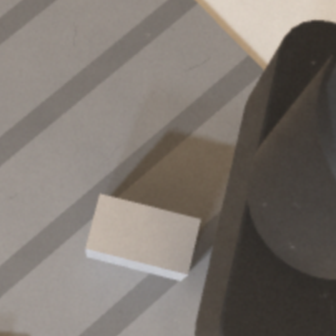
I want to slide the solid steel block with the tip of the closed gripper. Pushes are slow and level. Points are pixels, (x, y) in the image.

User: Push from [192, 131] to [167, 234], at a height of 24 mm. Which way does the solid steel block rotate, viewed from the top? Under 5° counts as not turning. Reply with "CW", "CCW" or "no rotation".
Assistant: CW
